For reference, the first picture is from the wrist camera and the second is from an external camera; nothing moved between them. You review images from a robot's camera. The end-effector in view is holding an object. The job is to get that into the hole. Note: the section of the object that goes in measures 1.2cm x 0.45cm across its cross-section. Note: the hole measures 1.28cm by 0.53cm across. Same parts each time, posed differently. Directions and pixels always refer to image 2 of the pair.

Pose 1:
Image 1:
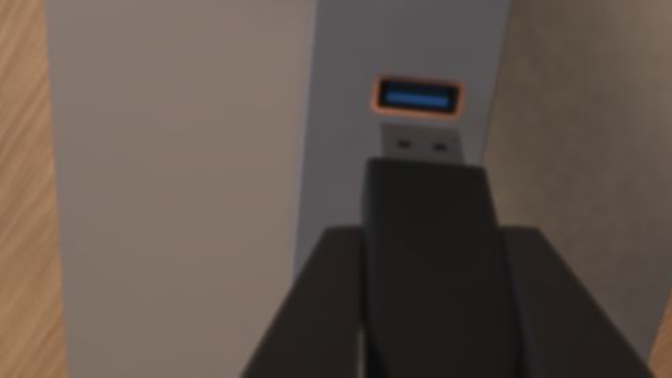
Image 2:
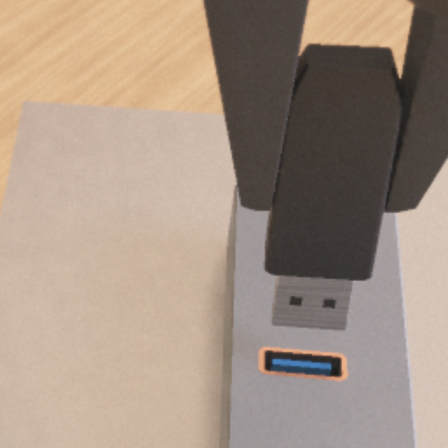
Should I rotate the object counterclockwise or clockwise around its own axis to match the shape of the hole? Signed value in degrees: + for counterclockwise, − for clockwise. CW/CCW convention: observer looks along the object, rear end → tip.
0
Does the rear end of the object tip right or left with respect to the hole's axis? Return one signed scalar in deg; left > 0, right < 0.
1
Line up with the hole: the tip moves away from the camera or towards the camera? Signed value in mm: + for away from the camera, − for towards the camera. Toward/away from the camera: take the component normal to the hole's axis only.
-3.0
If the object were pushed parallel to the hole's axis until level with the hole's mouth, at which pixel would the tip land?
(302, 352)

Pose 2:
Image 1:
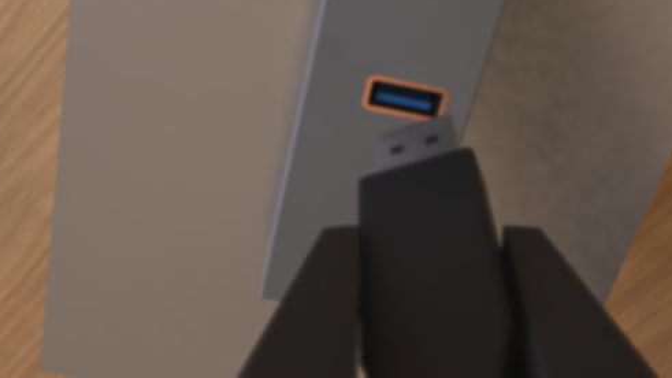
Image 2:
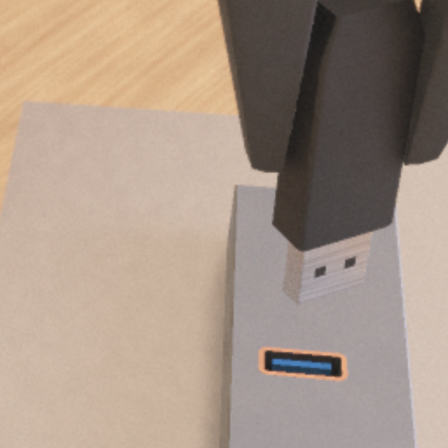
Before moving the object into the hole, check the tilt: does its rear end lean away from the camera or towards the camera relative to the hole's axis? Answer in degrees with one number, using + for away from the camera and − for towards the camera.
1
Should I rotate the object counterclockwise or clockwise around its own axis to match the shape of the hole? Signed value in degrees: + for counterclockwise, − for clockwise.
-31
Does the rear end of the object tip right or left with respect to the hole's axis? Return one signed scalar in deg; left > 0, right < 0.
2
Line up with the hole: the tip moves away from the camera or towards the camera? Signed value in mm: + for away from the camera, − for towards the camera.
5.5
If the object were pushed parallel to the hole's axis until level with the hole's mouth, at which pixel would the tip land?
(304, 386)

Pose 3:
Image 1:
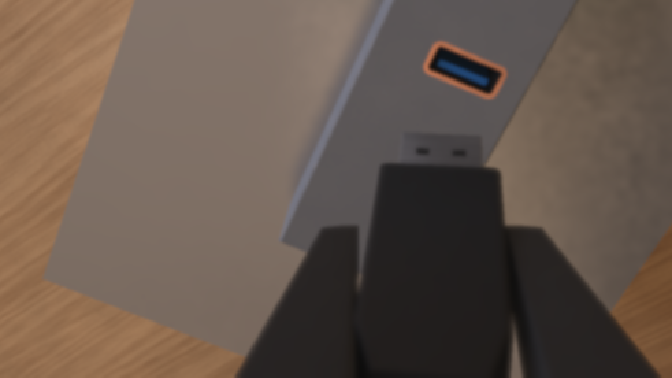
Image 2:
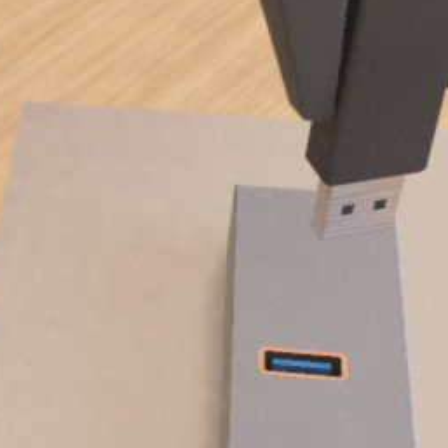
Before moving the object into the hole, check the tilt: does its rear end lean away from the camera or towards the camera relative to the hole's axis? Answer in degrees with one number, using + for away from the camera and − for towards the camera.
0
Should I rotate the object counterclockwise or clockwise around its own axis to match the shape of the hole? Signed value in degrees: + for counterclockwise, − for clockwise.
-23
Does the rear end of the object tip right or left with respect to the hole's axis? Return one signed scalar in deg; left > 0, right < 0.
-1
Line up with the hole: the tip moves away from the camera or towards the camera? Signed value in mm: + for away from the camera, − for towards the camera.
-1.9
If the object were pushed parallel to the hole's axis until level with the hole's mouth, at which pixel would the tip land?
(324, 360)
